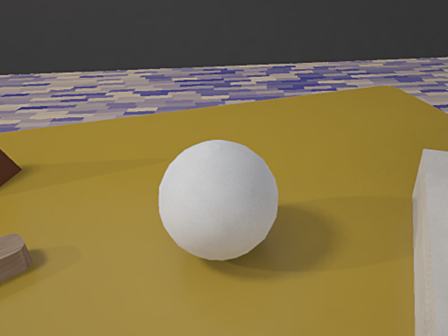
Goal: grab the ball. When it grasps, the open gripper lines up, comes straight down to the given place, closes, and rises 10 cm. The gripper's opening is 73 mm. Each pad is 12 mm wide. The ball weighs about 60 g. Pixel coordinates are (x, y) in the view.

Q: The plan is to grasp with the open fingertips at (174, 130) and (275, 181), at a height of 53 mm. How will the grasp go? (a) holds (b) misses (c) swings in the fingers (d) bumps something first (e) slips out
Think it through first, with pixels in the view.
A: Way in: clear.
The fingers overlap it by 4 mm from their tips.
They meet a corner or a slope.
That's too steep for friction to hold.
Answer: e
